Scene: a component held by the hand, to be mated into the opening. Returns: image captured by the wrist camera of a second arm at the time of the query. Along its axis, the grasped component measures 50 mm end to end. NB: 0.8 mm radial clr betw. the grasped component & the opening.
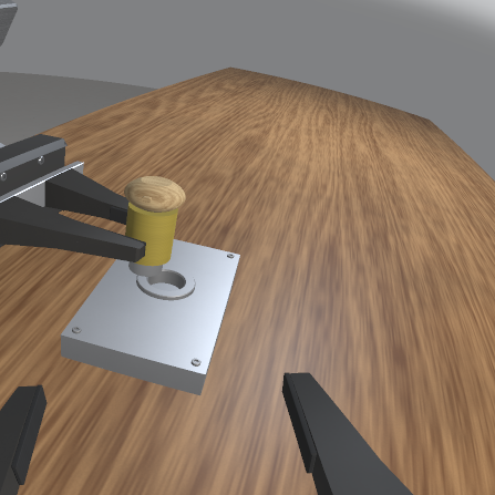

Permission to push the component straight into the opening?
No. Tilt the component's upper end 2 deg to the near side, pivoting on its lower end. Shift the component 11.9 mm right and 4.5 mm to the near side. Then push it straight in.

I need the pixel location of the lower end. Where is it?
[145, 268]

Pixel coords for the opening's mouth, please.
[166, 279]

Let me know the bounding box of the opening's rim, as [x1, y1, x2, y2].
[147, 269, 184, 290]

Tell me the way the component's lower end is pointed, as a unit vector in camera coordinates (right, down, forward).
[-0.13, 0.83, 0.55]

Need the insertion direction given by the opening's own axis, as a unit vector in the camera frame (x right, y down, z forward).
[-0.11, 0.81, 0.58]

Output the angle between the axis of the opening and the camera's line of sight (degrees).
58

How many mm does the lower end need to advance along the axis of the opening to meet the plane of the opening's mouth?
2.5 mm

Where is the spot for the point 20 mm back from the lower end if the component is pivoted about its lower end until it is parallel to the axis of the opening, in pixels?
[148, 235]

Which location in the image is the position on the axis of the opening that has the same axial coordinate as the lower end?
[166, 275]

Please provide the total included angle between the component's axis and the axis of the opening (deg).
2
